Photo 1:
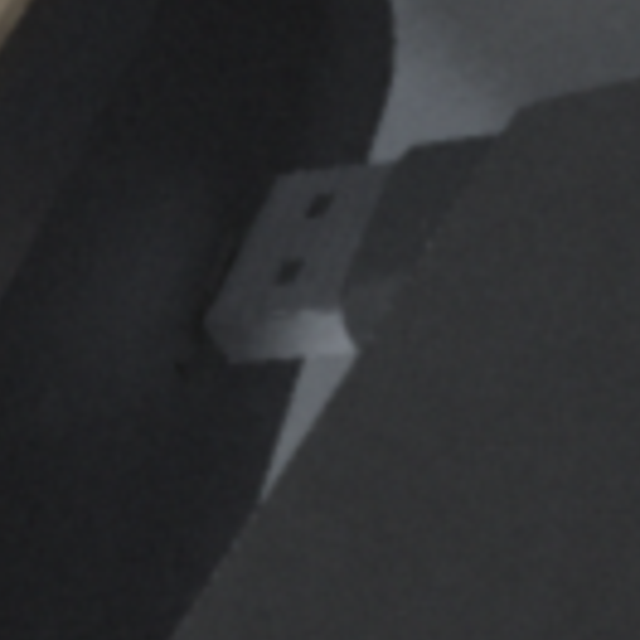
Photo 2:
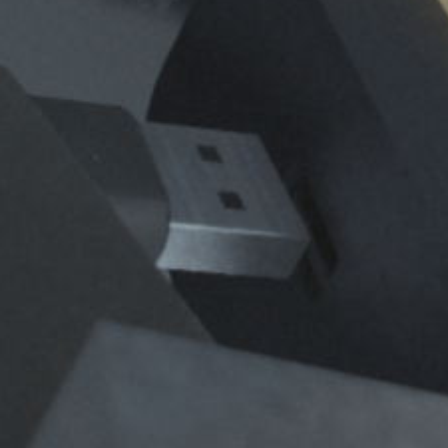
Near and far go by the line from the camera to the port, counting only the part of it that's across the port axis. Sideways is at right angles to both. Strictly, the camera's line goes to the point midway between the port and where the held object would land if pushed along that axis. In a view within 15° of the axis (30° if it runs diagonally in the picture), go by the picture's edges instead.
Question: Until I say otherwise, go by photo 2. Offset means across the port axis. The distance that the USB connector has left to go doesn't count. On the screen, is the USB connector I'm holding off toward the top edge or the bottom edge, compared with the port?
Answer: top

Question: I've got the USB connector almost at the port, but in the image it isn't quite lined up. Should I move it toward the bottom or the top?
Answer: bottom

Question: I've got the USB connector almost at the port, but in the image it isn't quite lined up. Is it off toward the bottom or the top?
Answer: top

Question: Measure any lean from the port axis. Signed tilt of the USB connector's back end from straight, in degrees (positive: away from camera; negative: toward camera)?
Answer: -4°

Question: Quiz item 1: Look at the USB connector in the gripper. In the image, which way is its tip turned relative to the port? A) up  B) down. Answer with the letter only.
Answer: A

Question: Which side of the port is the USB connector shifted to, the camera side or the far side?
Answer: The far side, 2.1 mm.

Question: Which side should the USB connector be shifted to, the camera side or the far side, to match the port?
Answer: The camera side, 2.1 mm.
